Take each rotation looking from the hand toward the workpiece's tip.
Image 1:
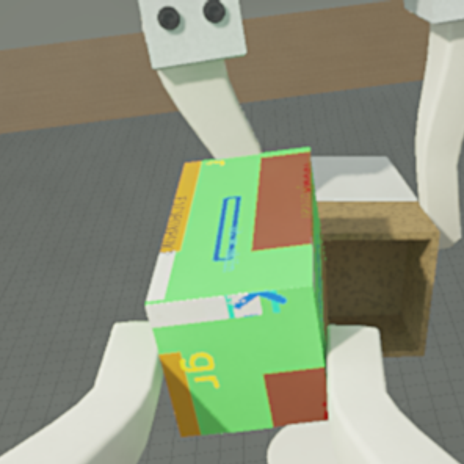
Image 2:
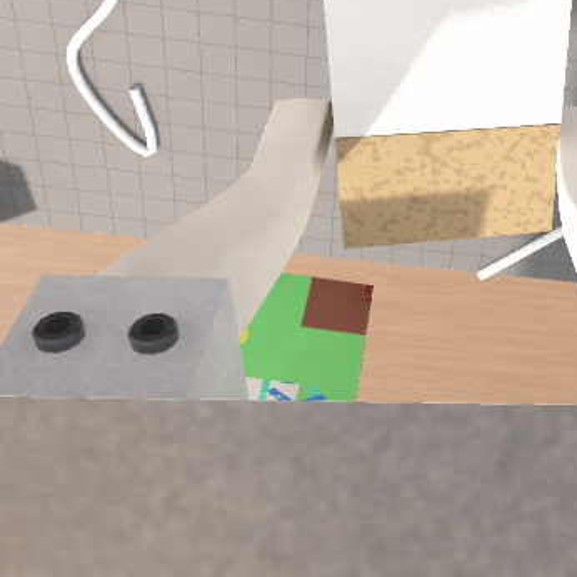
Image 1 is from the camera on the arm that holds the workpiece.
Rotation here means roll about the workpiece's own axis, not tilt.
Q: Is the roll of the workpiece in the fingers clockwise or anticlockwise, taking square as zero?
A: anticlockwise
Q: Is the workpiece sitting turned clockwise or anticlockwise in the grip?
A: anticlockwise
